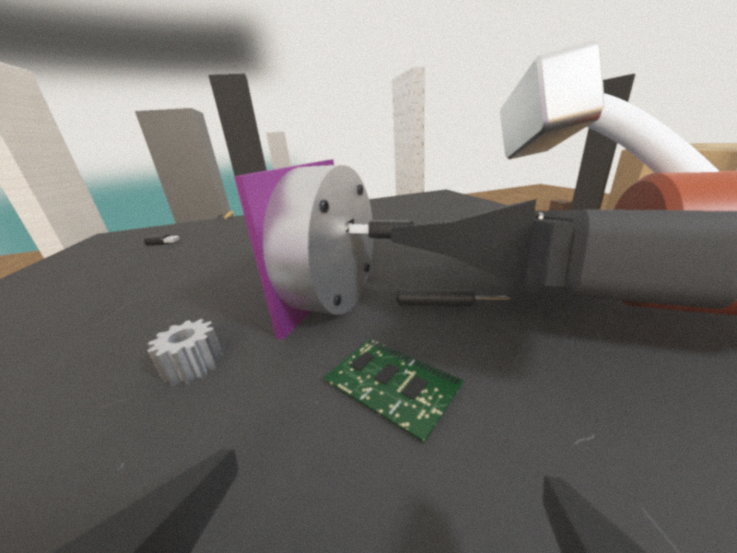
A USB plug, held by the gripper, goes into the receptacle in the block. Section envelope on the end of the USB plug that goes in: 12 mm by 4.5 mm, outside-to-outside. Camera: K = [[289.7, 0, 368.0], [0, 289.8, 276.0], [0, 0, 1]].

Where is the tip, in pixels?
(352, 228)

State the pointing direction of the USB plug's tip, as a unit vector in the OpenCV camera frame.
[-0.95, -0.08, 0.32]

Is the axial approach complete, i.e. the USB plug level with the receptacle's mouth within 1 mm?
Yes

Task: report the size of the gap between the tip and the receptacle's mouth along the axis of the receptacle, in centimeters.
0.0

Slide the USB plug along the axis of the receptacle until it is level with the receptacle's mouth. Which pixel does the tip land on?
(352, 228)

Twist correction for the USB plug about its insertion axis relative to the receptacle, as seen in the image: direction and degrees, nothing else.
counterclockwise 13.4°

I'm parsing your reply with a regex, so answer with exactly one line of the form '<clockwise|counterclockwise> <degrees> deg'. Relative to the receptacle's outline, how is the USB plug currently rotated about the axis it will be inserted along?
clockwise 13.4 deg

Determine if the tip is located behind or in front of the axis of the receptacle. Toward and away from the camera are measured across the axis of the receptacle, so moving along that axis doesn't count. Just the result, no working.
Behind

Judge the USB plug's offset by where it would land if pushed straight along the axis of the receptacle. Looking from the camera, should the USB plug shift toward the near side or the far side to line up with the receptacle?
Near side
